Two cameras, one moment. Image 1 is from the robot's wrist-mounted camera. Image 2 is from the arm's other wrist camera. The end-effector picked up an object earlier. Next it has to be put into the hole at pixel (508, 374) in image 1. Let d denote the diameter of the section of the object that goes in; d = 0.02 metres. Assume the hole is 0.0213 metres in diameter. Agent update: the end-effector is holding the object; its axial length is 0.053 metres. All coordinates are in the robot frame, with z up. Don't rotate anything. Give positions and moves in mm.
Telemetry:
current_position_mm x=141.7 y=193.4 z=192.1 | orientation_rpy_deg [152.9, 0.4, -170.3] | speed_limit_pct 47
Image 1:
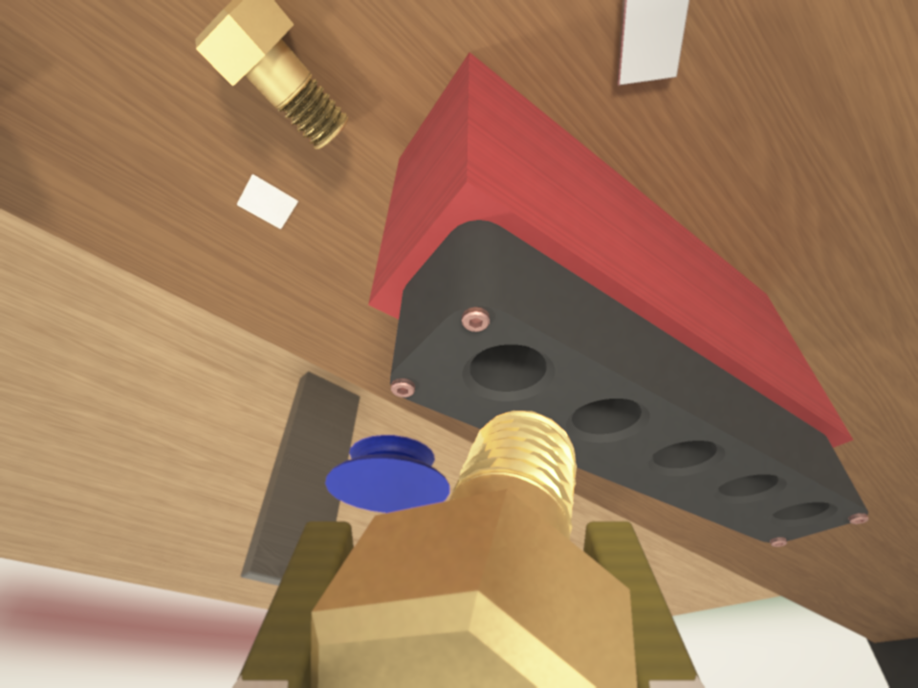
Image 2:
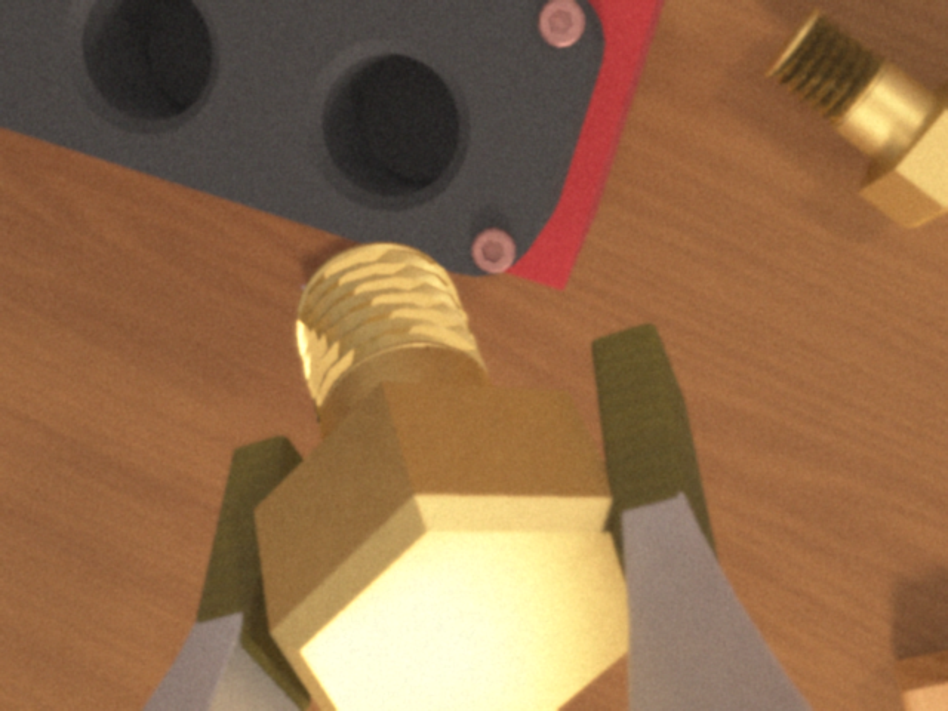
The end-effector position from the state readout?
x=141.7 y=193.4 z=192.1
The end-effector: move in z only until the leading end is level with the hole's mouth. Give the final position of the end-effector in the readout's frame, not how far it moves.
x=141.7 y=193.4 z=156.8
